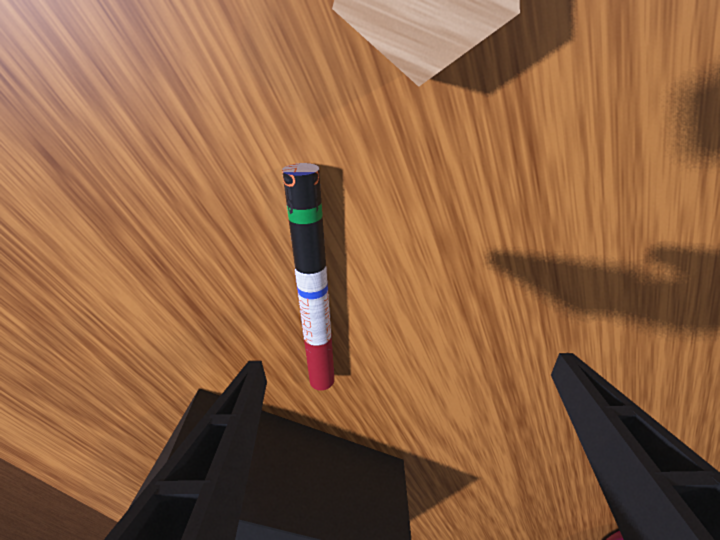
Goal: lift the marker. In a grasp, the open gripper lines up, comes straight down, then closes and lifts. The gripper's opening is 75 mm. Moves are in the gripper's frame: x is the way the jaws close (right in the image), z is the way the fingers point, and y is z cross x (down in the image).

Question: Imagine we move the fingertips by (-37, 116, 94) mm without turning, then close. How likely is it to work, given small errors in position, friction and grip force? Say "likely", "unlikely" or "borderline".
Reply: likely

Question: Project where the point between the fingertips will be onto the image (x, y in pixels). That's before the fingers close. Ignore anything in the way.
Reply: (329, 376)

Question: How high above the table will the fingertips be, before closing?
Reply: 6 mm

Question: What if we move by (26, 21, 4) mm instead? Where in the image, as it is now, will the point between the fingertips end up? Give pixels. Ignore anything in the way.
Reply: (491, 402)
